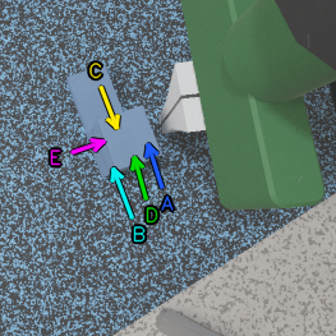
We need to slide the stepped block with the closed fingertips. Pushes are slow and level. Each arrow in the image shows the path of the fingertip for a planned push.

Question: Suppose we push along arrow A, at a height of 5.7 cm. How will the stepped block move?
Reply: It slides, and turns counterclockwise by about 10° (seen from above).
